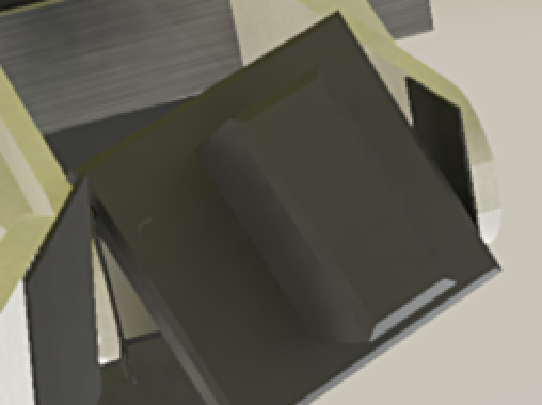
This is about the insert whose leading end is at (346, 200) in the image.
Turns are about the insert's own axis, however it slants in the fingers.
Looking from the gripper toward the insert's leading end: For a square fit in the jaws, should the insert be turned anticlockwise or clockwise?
anticlockwise
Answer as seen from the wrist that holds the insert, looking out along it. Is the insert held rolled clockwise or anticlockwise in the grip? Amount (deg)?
clockwise, 16.0°
